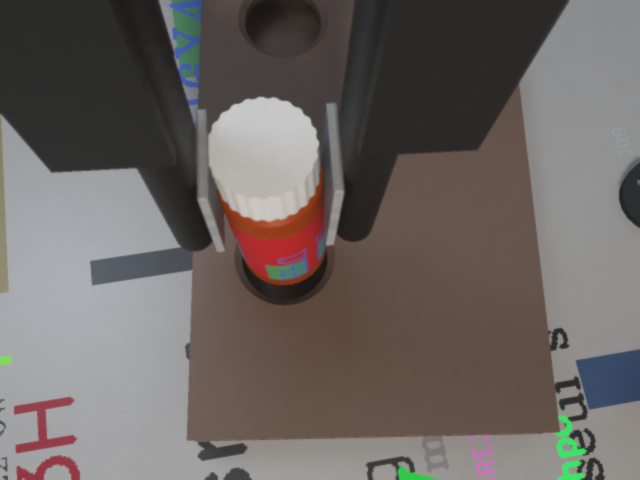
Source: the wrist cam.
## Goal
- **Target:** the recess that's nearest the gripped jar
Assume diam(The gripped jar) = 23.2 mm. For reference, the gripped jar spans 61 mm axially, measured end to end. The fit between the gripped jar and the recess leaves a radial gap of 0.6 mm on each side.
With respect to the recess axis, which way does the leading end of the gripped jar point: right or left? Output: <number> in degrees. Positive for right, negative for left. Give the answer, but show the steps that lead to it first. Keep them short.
Leading end at (284, 246)
50 mm back along its center line: (267, 170)
If it were straight, that would be at (281, 178)
The difference has a component of 14.1 px left
At about 4.82 px/mm, that's 14.1 / 4.82 = 2.9 mm
Its top leans asin(2.9 / 50) = 3° that way, so its leading end points right
So: 3

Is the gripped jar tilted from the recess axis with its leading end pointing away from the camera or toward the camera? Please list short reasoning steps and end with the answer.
Leading end at (284, 246)
50 mm back along its center line: (267, 170)
If it were straight, that would be at (281, 178)
The difference has a component of 9.0 px away from the camera
At about 4.47 px/mm, that's 9.0 / 4.47 = 2.0 mm
Its top leans asin(2.0 / 50) = 2° that way, so its leading end points toward the camera
So: toward

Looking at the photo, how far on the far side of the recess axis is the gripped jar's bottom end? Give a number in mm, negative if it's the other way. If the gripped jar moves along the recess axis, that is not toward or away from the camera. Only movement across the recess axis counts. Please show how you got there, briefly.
Leading end at (284, 246), recess at (284, 255)
Gap along the axis ≈ 4.7 mm
Pushed straight in, it lands at (284, 251)
Its miss has a component of 4.5 px away from the camera
Scale that way ≈ 3.4 px/mm
Offset = 4.5 / 3.4 = 1.3 mm
So: 1.3
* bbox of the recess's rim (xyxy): [241, 215, 327, 297]
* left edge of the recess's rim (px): (241, 257)
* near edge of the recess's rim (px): (286, 298)
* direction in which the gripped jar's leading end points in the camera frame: [0.02, 0.33, 0.94]
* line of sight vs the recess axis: 16°
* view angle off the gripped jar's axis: 19°
